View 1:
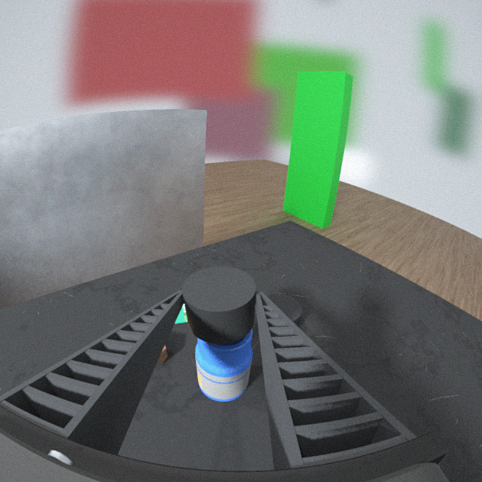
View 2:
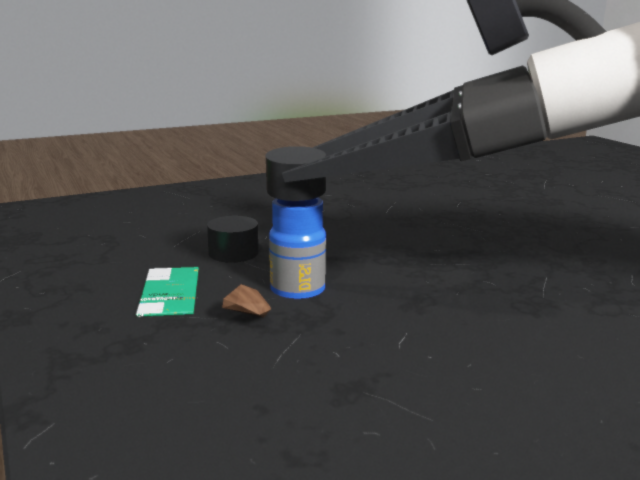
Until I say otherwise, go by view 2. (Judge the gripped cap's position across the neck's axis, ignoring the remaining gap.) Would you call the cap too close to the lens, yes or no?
Yes

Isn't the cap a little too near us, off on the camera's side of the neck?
Yes

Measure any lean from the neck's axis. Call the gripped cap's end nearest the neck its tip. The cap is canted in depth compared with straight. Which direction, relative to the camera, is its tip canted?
Away from the camera

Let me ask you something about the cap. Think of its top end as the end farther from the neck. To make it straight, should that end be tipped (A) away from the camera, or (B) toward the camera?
A

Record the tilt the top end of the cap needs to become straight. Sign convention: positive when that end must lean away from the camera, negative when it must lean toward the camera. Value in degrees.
4°
